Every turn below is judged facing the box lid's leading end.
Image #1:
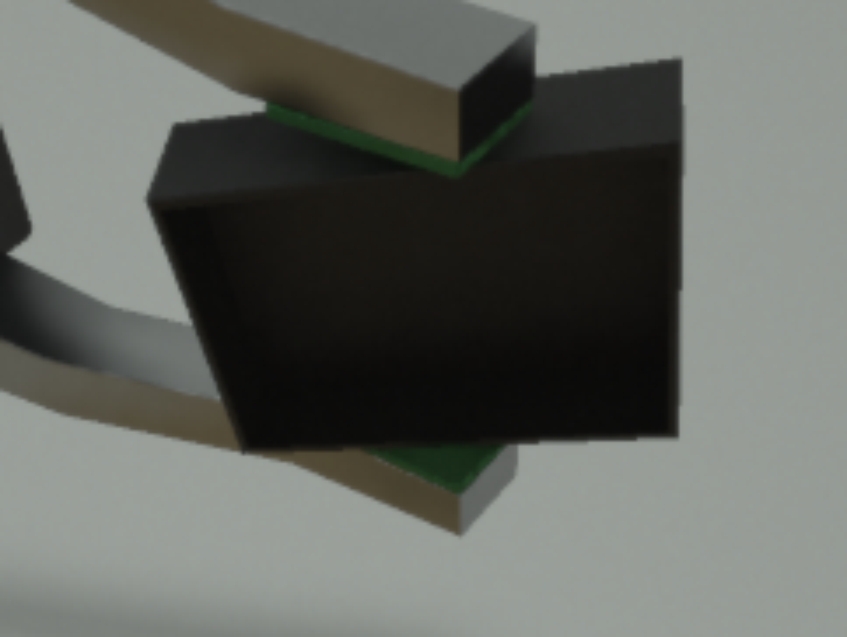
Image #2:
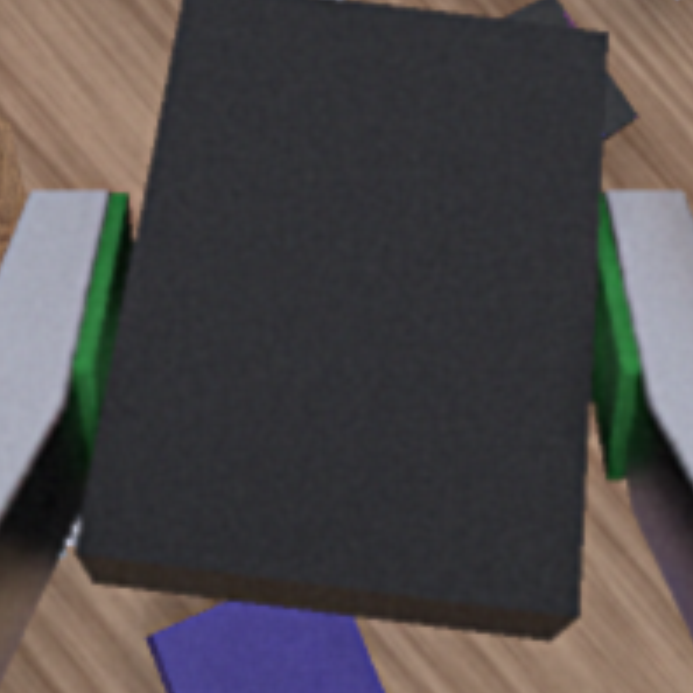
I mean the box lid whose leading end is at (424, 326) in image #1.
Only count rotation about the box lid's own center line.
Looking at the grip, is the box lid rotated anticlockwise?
Yes
